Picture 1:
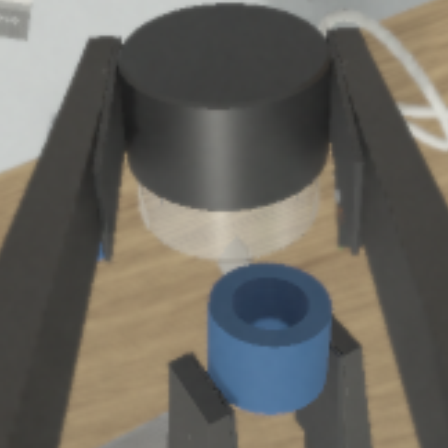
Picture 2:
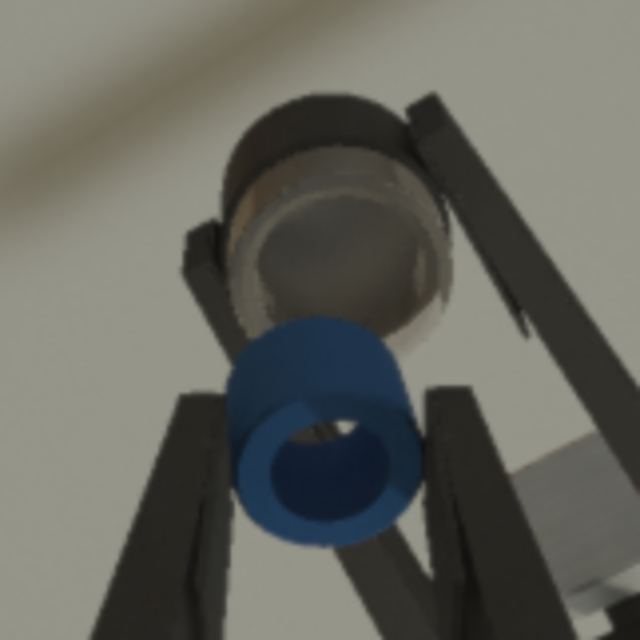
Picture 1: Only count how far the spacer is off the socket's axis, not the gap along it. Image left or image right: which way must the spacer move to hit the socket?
Image left
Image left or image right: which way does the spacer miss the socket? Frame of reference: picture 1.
Image right
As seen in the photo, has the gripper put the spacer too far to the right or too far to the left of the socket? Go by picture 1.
It has put it too far to the right.
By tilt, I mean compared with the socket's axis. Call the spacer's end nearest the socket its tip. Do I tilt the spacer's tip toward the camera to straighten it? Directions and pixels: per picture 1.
Yes.
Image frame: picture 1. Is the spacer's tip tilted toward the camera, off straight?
No.
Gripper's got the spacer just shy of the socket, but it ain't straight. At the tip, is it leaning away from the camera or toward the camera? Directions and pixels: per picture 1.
Away
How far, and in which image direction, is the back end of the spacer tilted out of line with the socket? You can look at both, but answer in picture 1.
3° to the left
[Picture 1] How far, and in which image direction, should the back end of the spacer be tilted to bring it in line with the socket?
3° to the right
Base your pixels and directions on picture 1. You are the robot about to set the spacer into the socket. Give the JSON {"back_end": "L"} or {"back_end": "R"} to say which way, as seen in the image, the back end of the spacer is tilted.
{"back_end": "L"}
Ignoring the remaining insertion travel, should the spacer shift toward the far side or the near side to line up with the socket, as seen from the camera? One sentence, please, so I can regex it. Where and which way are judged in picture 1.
It should shift toward the far side.
